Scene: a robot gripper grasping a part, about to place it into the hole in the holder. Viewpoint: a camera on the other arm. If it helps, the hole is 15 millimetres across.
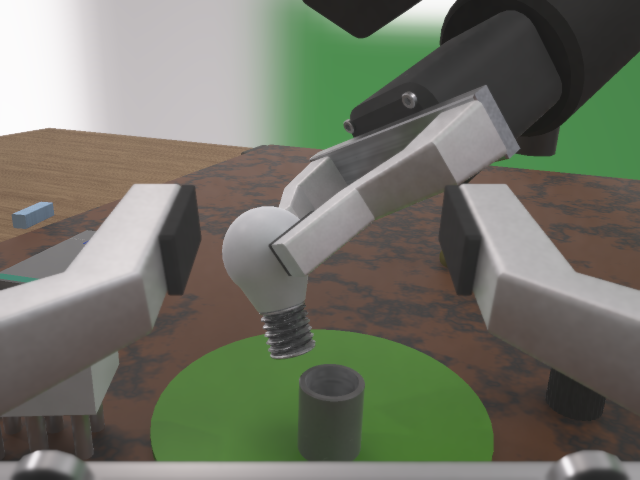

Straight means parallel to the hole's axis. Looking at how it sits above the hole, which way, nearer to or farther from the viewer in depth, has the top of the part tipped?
Away from the viewer
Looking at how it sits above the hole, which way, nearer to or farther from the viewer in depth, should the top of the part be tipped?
Toward the viewer
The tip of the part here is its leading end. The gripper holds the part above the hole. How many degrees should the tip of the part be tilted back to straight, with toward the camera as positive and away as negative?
-15°
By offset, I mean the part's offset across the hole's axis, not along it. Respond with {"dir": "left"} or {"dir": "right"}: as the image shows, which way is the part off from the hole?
{"dir": "left"}
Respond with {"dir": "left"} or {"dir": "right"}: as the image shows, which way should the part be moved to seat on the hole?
{"dir": "right"}
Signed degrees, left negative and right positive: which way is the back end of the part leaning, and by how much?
-16°
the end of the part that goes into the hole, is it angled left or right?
right
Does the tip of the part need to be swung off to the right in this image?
No.
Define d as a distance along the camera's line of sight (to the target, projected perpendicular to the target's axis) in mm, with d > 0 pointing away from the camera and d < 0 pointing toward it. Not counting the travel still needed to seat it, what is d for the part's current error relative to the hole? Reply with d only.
8.3
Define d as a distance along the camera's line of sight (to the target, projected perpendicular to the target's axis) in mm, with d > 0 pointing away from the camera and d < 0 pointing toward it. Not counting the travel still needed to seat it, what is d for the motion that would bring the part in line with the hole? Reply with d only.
-8.3
